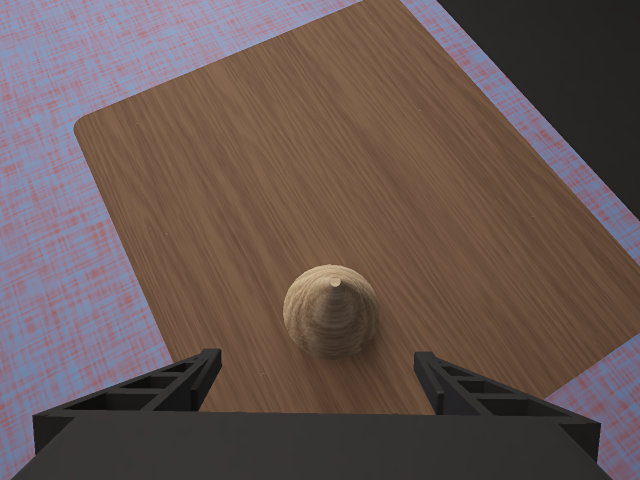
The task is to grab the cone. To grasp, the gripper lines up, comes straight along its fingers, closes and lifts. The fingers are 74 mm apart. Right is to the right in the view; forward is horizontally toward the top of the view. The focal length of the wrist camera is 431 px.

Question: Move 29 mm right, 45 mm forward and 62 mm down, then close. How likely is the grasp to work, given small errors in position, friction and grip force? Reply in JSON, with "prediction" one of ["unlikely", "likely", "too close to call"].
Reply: {"prediction": "likely"}
